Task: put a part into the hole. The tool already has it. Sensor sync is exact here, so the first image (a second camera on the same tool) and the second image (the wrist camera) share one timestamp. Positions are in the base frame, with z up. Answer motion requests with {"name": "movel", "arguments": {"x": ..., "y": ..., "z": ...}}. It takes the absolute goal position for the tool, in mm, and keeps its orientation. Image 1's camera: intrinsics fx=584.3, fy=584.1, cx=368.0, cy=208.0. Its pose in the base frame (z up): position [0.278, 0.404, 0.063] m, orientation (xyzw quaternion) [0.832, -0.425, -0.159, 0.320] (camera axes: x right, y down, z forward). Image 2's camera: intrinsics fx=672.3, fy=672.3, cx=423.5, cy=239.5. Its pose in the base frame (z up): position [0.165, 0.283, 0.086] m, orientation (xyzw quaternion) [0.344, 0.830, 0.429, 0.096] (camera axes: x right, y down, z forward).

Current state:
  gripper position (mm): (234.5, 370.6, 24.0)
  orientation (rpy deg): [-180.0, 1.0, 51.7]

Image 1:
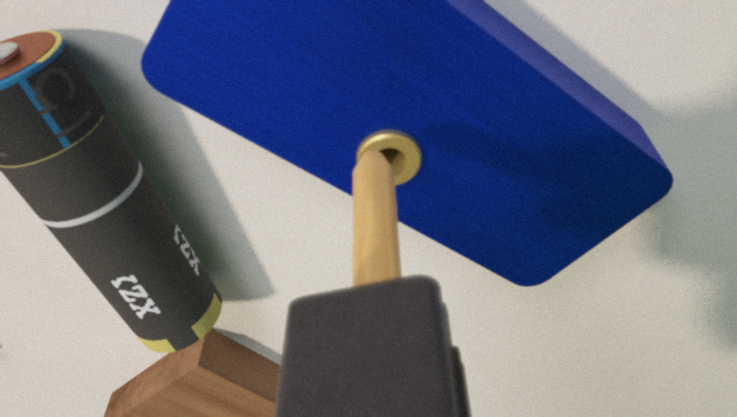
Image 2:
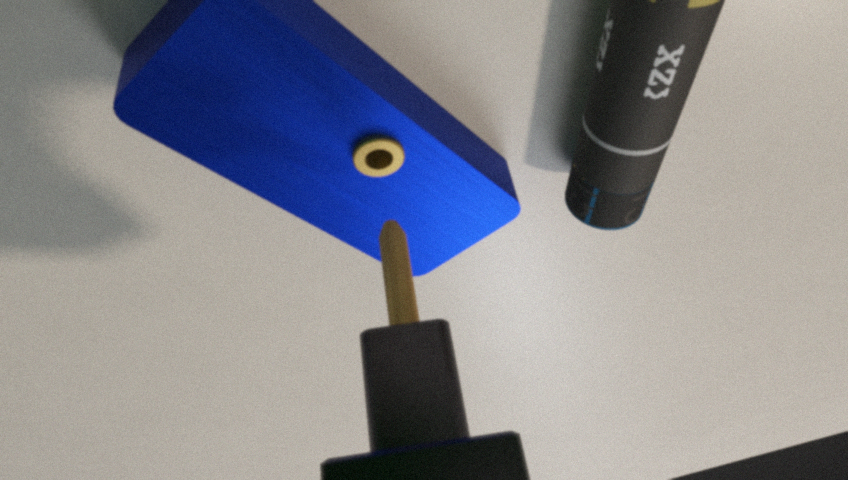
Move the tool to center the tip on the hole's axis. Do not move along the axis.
{"name": "movel", "arguments": {"x": 229.1, "y": 362.9, "z": 24.0}}
